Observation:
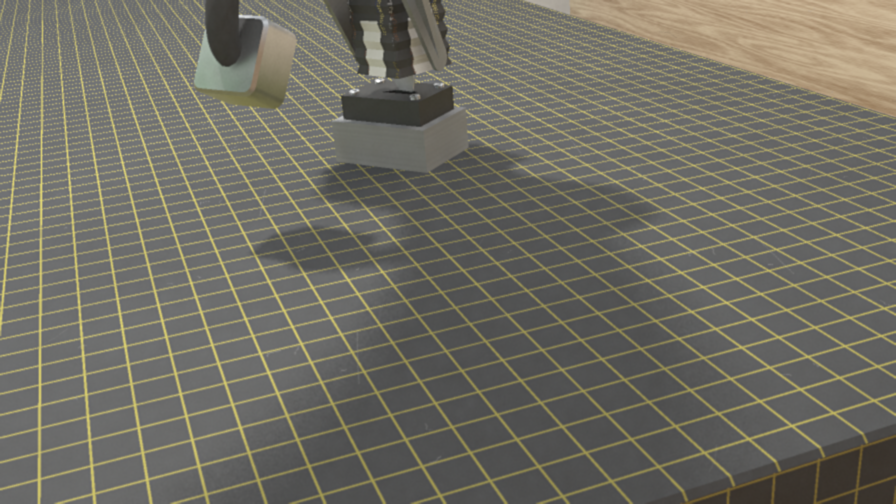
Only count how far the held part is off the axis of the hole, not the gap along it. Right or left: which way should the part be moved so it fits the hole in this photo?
left

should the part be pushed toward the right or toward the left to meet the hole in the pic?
toward the left

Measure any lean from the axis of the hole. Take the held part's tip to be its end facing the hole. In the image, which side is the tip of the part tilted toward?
Right

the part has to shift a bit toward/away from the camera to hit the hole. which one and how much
away, 5 mm
